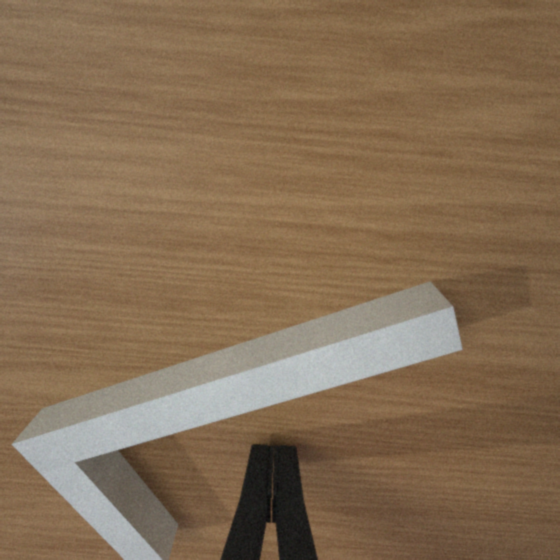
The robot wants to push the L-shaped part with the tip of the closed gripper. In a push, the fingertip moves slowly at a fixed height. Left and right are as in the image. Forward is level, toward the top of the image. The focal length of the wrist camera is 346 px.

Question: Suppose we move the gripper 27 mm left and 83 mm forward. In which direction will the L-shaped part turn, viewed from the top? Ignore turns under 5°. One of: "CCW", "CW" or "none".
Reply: CCW
